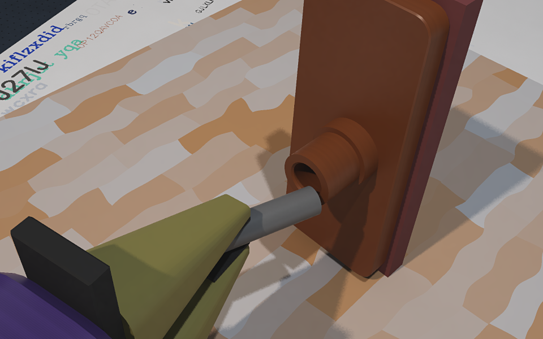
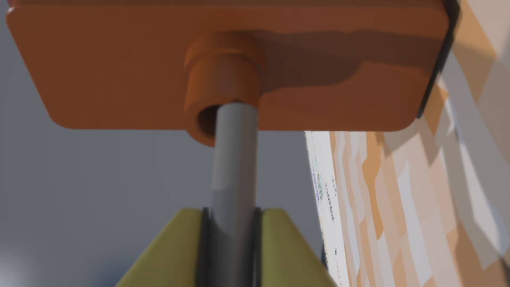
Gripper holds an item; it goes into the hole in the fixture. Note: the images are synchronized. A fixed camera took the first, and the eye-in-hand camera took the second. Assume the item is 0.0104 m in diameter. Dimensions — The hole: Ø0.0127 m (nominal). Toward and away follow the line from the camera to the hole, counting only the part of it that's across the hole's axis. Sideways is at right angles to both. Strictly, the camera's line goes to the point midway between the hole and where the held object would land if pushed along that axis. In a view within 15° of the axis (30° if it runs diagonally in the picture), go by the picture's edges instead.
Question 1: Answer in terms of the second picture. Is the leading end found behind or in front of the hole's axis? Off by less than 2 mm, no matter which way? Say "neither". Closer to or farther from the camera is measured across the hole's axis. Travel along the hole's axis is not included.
in front

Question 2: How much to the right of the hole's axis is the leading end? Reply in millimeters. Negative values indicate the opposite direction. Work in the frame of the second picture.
4.2

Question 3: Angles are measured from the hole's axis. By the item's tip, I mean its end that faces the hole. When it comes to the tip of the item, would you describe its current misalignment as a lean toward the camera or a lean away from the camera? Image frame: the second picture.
Toward

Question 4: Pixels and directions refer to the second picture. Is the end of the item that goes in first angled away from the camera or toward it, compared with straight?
toward
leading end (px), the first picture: [313, 200]
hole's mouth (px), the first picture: [305, 180]
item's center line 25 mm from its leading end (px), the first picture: [248, 225]
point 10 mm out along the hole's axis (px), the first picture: [285, 195]
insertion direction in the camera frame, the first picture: [0.70, -0.47, 0.53]
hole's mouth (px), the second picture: [221, 123]
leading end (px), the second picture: [238, 113]
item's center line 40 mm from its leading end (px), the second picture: [230, 273]
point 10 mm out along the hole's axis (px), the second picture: [218, 152]
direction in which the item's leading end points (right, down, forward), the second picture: [0.03, -0.90, 0.44]
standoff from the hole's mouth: 1.5 mm
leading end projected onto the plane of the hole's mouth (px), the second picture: [238, 109]
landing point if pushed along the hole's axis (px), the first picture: [316, 198]
